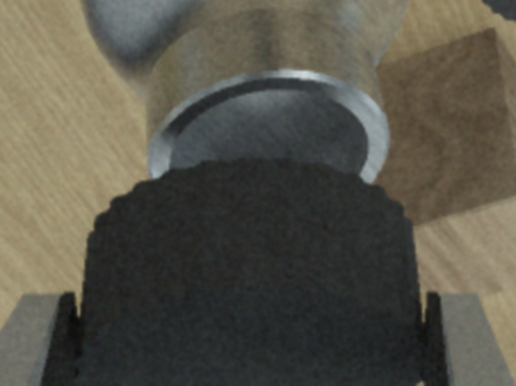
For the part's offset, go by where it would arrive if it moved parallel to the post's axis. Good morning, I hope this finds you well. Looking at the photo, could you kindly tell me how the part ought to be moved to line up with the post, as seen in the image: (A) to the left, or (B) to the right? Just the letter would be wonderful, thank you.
B
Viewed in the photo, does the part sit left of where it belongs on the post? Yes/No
Yes
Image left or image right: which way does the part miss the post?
Image left
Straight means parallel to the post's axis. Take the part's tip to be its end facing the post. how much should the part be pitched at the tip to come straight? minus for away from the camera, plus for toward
-6°
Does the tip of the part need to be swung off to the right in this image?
No.
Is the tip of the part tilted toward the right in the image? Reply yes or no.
yes
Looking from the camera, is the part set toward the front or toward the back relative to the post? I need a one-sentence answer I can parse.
It is set toward the front.
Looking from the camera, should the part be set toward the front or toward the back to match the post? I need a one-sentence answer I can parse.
It should be set toward the back.
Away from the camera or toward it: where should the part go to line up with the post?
Away from it
